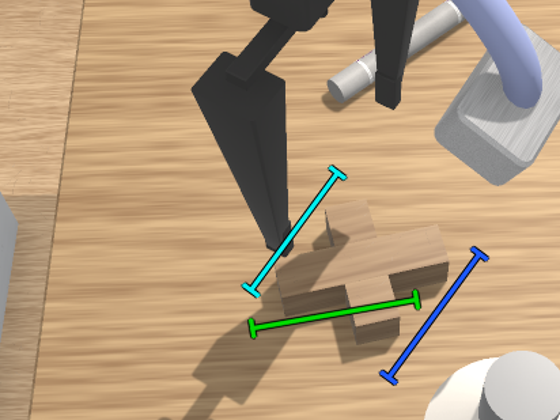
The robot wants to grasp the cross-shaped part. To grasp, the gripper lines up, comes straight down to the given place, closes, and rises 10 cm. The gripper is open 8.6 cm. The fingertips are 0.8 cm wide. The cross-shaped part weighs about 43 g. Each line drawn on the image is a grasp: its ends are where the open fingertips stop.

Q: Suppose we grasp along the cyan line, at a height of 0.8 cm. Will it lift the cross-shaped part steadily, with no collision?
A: No.
